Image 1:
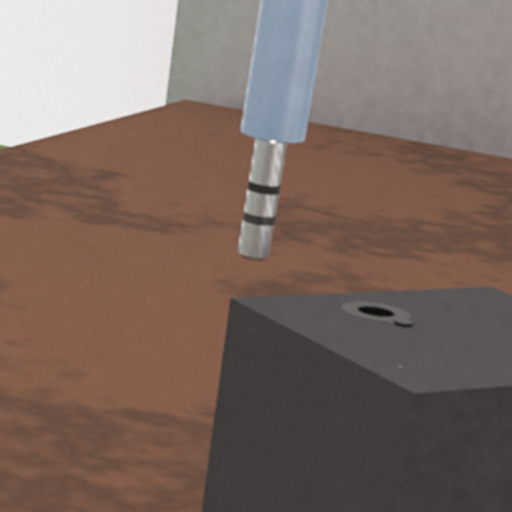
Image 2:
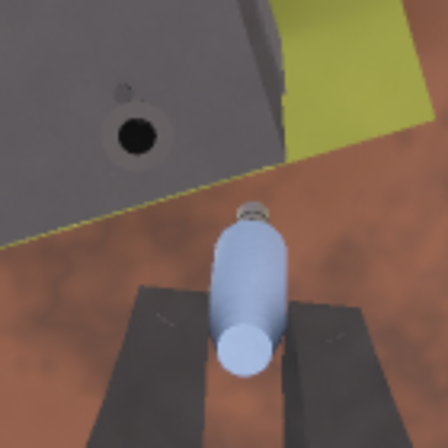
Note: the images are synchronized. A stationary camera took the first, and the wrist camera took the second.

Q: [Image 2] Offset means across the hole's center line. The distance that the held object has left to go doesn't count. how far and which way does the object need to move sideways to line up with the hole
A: 13.2 mm left
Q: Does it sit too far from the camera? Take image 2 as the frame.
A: Yes.
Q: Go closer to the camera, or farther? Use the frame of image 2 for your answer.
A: Closer.
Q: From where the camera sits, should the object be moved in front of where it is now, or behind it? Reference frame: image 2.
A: in front
